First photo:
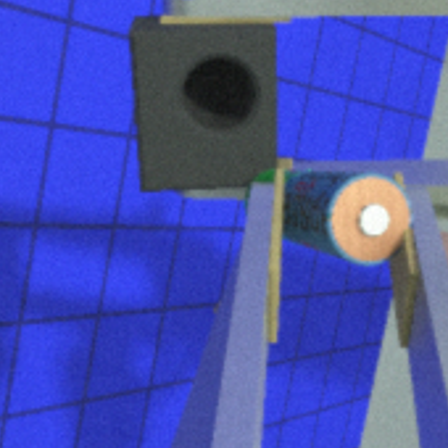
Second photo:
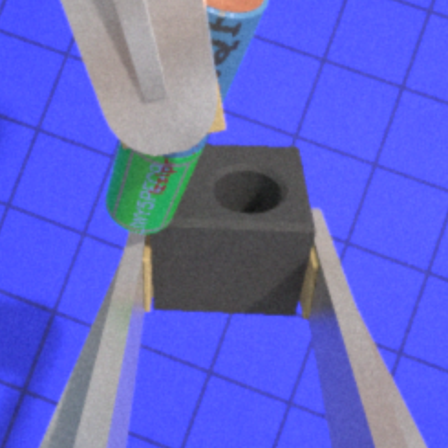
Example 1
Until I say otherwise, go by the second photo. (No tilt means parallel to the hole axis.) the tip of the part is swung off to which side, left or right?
left

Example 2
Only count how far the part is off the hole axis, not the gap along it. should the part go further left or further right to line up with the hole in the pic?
further right

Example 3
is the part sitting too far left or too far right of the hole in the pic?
too far left

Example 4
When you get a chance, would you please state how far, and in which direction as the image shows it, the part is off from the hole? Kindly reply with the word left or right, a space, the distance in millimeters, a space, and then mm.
left 23 mm

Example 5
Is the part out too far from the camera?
No

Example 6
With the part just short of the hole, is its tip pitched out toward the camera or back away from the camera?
Back away from the camera
